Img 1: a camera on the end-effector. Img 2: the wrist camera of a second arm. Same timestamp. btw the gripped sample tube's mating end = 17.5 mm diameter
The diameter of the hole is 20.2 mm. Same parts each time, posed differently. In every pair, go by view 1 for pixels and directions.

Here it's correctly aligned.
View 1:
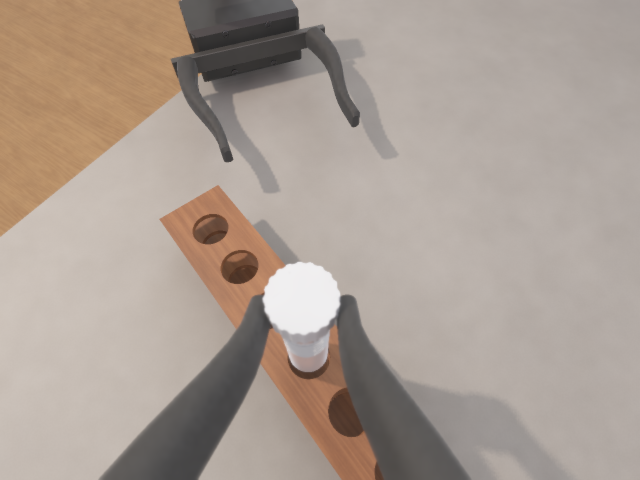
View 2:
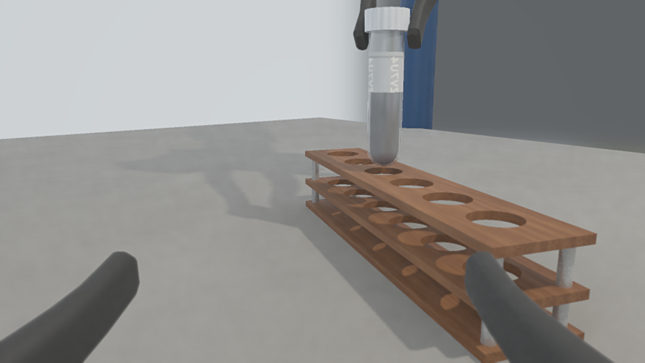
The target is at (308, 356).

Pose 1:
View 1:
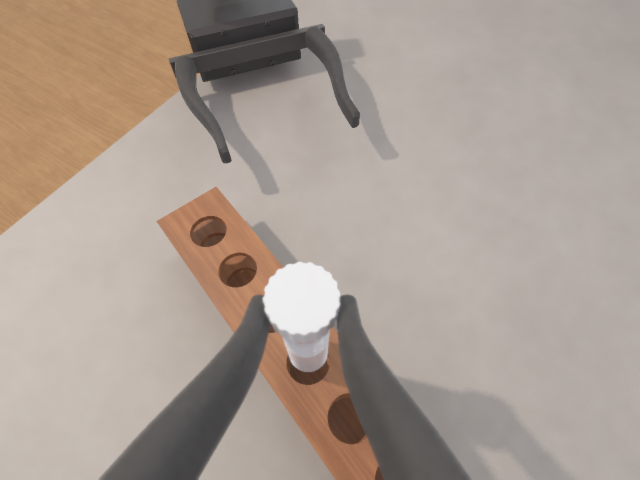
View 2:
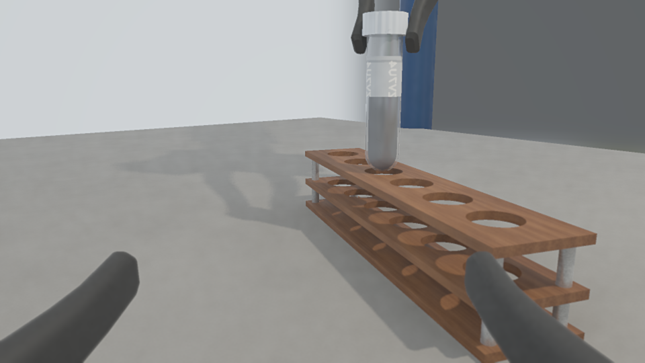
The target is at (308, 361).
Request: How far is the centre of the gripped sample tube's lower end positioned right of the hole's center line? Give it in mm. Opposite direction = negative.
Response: 0.3
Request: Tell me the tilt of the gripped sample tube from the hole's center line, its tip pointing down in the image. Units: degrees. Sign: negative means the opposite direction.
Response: 0
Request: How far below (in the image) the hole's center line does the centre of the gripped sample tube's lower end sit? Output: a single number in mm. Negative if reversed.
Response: -2.7

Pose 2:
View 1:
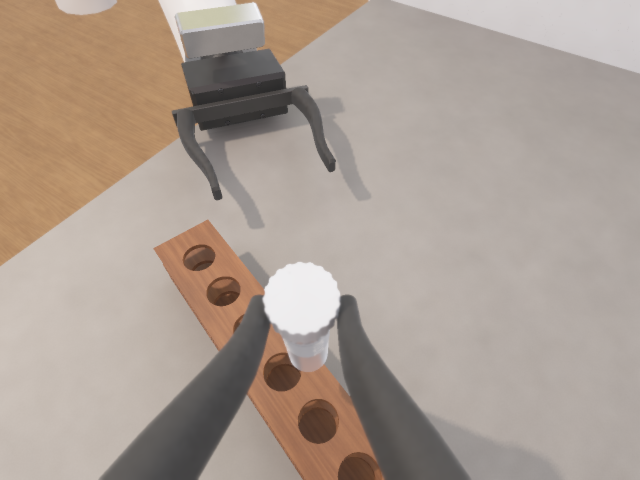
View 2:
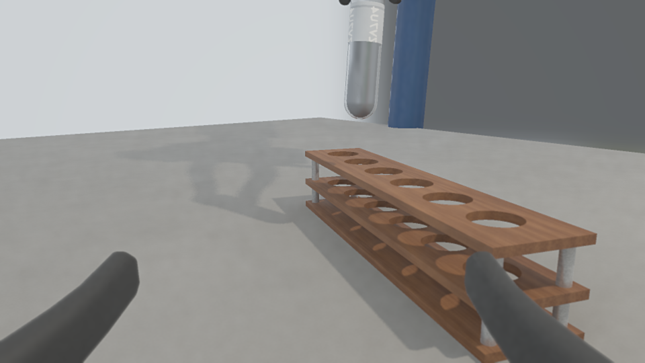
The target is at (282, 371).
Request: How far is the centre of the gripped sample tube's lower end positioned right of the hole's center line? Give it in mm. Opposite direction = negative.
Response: 13.6
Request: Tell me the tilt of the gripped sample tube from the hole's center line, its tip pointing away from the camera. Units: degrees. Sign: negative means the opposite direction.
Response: 7
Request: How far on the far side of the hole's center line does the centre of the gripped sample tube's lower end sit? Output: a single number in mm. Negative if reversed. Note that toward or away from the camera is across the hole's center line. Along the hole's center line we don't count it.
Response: -2.2

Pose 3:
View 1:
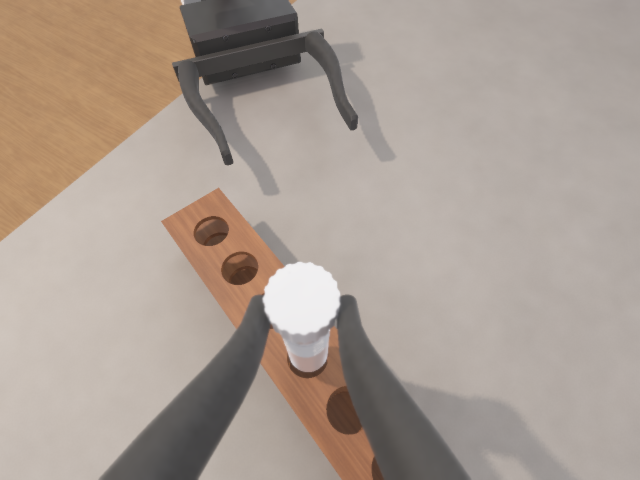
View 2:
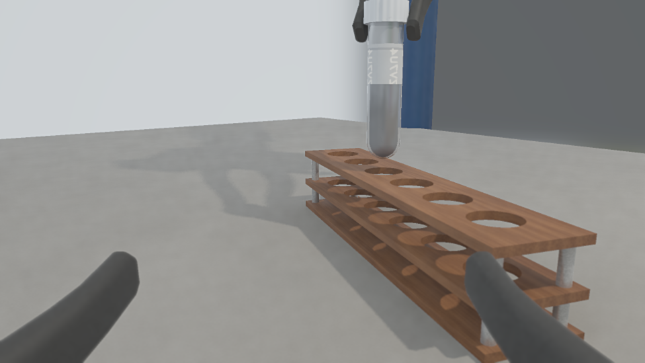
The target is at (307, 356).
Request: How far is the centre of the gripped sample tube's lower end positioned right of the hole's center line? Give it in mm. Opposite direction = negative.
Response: 0.8
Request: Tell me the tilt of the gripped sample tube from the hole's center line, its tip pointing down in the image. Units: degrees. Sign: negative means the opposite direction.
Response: 0
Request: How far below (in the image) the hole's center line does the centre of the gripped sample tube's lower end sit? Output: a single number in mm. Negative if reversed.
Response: 1.1

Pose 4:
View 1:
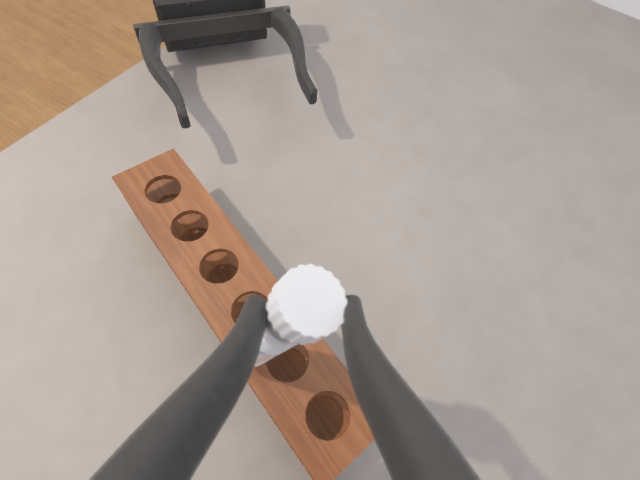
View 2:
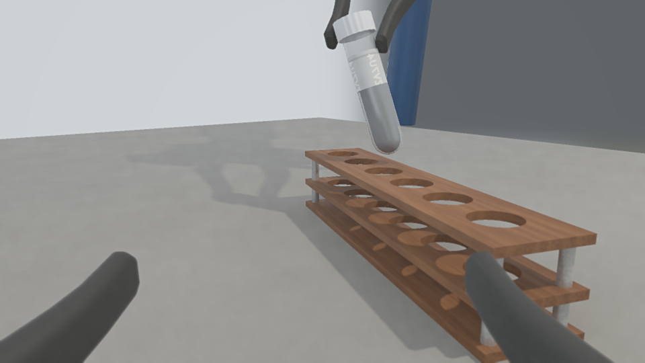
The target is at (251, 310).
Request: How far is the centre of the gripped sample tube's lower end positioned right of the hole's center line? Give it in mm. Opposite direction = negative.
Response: -6.6
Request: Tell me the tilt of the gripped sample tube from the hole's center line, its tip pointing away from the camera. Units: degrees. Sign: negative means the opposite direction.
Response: 7
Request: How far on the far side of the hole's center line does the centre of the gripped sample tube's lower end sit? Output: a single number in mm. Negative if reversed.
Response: -19.6

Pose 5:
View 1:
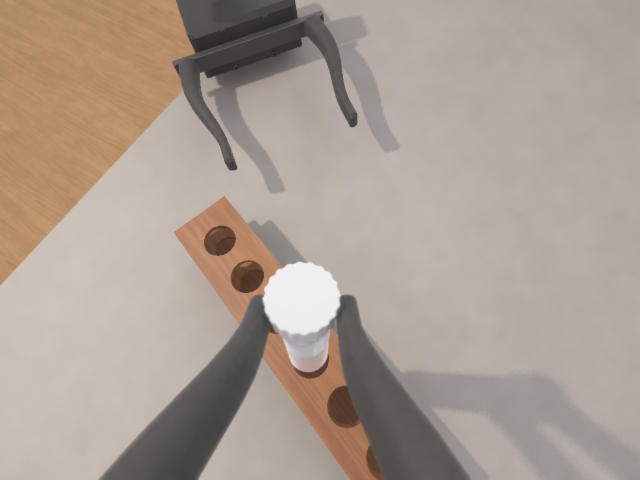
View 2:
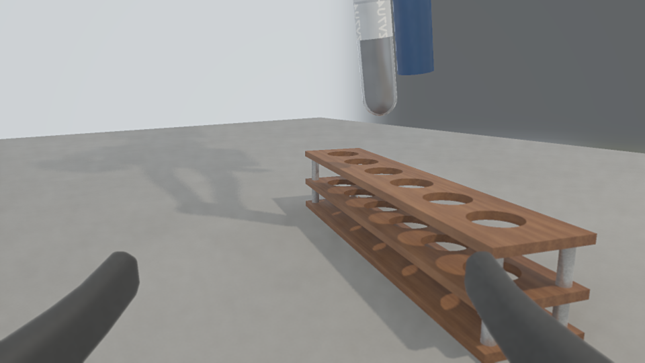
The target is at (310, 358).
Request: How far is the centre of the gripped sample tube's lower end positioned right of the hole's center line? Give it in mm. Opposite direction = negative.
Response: 2.1
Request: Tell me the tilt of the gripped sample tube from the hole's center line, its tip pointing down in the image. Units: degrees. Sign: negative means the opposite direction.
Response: 8
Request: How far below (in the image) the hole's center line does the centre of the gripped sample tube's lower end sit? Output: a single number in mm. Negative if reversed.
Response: 0.5
